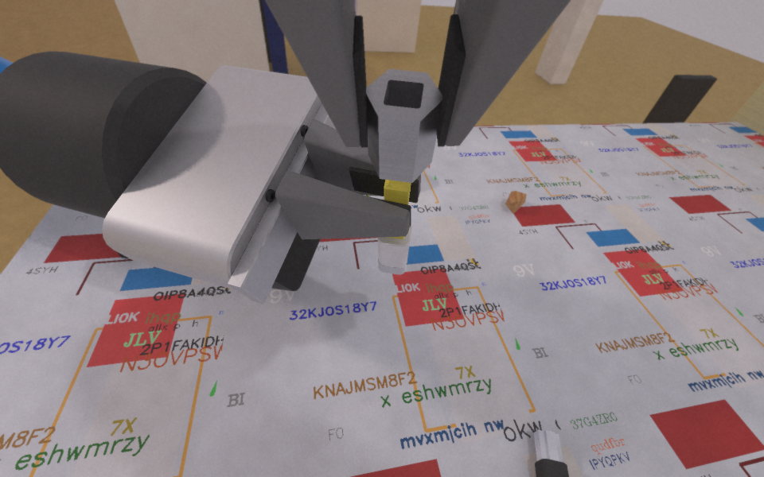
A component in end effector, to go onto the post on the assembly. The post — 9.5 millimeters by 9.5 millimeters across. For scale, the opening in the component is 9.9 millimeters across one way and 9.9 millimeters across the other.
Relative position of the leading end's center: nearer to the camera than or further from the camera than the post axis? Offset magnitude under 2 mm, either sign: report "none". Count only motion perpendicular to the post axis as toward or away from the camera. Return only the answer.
none
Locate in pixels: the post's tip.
(398,177)
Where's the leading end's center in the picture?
(399,159)
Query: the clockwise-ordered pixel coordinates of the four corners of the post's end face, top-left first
(389,167), (410,170), (407,187), (386,184)
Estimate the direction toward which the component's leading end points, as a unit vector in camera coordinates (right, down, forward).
[0.00, 0.45, 0.89]
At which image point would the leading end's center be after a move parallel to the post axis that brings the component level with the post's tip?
(398,177)
